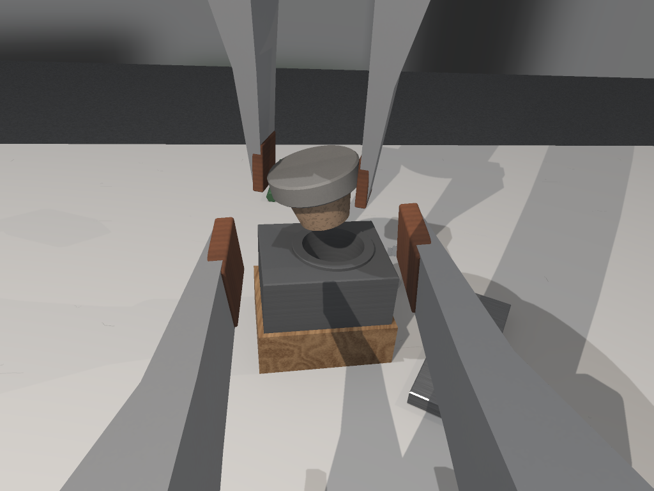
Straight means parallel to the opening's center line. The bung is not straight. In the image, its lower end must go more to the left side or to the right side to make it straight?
left
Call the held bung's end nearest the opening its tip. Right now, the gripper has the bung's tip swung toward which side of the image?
Right
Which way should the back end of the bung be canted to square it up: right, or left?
It should be canted right.
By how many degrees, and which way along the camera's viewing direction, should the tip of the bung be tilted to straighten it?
1.7° toward the camera
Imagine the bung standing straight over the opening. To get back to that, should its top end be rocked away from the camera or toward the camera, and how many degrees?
Away from the camera, 1.7 degrees.
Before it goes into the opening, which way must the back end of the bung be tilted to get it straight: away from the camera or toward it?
The back end must be tilted 1.7° away from the camera.
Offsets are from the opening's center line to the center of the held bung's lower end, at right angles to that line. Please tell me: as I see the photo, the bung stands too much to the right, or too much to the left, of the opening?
Too much to the left
